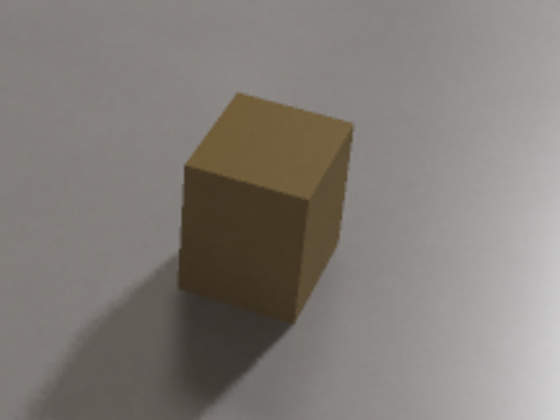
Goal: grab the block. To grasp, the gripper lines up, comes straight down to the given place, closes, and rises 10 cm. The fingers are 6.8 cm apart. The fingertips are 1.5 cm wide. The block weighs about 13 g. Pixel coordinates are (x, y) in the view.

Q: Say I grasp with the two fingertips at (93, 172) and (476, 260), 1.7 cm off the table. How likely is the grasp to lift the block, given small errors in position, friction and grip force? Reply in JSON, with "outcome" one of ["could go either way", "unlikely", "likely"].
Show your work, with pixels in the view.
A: Way in: clear.
The fingers overlap it by 1.0 cm from their tips.
Width at the pads: 2.1 cm
Once gripped, the pads press on it head-on.
Weight: about 13 g
Center of mass: (265, 206), 0.8 cm horizontally from the middle of where it's gripped
The pads can hold that.
Answer: {"outcome": "likely"}
